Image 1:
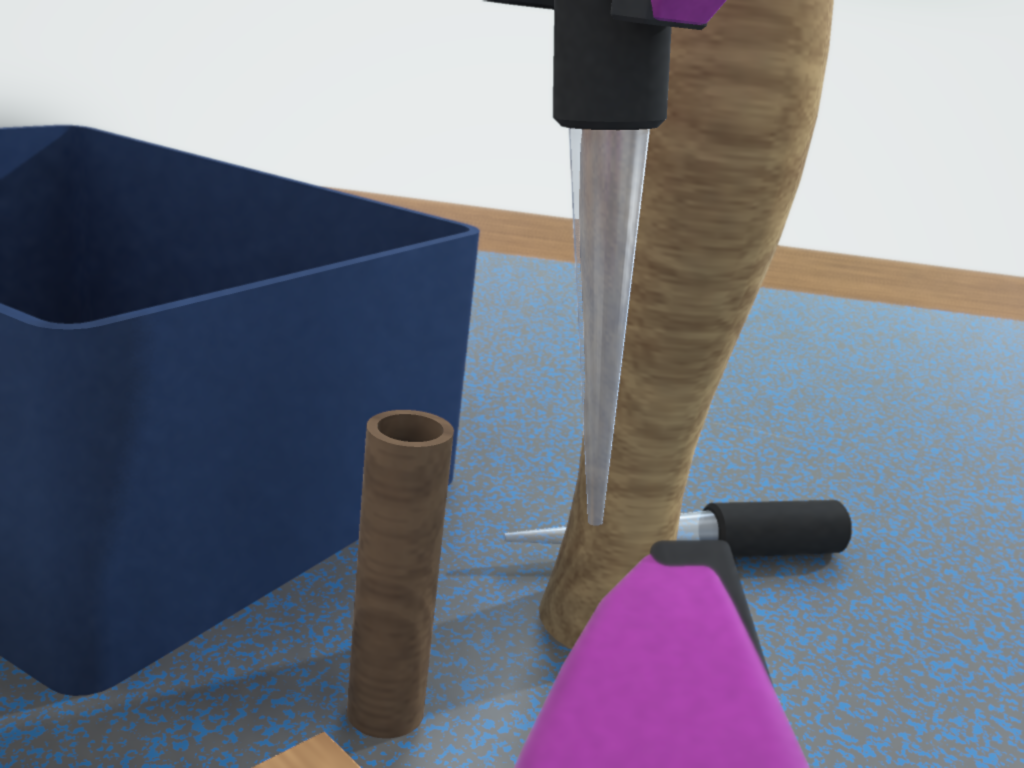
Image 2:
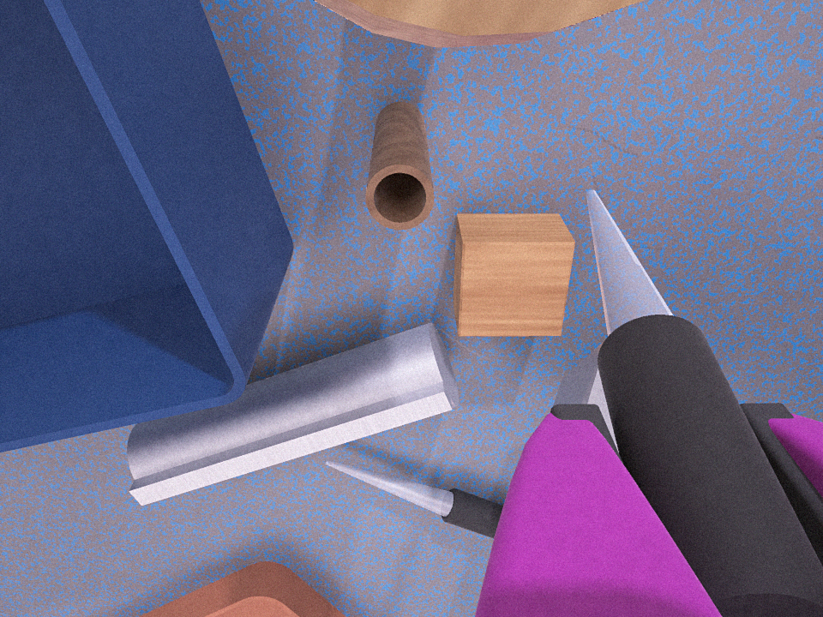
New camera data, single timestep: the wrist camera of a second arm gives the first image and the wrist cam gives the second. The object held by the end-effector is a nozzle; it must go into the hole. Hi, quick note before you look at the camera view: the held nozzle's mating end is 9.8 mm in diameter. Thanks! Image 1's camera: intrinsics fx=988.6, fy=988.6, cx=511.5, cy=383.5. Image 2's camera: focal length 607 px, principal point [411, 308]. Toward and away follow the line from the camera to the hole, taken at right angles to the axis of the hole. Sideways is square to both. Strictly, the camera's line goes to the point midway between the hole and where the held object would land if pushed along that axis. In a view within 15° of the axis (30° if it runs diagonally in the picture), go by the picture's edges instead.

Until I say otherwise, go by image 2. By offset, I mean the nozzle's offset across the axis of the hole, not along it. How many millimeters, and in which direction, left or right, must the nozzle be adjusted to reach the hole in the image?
36.0 mm, left
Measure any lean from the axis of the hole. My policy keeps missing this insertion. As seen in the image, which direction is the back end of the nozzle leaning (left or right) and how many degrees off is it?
Left, 7 degrees
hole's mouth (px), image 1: [410, 427]
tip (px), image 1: [595, 522]
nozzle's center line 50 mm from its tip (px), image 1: [608, 148]
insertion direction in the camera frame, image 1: [-0.12, 0.92, 0.37]
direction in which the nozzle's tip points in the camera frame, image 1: [0.00, 0.95, 0.32]
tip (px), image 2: [591, 194]
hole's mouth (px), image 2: [400, 198]
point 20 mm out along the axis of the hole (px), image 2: [399, 238]
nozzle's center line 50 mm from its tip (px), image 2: [645, 341]
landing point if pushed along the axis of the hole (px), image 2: [589, 192]
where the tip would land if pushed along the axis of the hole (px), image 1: [594, 529]
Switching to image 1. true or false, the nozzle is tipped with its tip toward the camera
true
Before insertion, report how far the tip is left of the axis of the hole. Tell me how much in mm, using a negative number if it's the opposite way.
-28.9
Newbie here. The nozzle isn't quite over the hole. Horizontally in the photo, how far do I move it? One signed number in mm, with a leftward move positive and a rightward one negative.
+28.9 mm
